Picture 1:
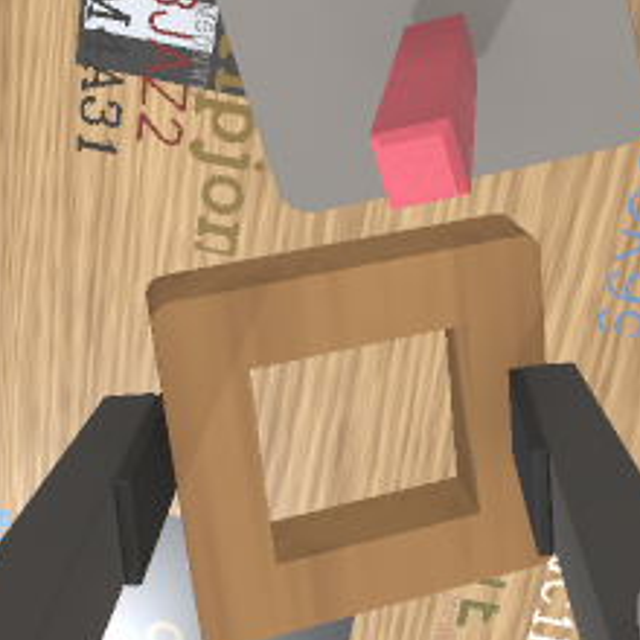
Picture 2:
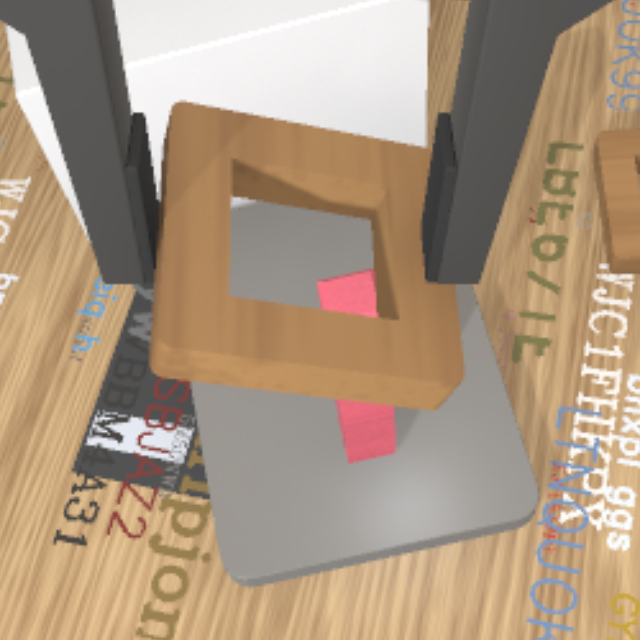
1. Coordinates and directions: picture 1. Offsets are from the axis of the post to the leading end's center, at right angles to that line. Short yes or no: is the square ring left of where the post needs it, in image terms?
Yes

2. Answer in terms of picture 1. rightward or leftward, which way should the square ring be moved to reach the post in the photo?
rightward

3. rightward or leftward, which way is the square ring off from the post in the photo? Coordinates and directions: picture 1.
leftward

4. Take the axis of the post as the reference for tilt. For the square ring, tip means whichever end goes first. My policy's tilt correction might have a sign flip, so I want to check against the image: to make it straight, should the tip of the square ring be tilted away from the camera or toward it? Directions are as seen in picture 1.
The tip should be tilted toward the camera.

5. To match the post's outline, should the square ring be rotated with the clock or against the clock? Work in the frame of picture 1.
against

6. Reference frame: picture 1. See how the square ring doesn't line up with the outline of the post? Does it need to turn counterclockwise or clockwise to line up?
counterclockwise

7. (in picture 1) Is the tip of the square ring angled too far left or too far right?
Too far left

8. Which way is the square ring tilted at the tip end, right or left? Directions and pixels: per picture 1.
Left

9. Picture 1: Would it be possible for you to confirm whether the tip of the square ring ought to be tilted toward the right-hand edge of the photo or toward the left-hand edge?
It ought to be tilted toward the right-hand edge.

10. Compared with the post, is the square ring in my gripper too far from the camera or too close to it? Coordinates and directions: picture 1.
It's too far from the camera.

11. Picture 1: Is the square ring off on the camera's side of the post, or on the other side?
the other side
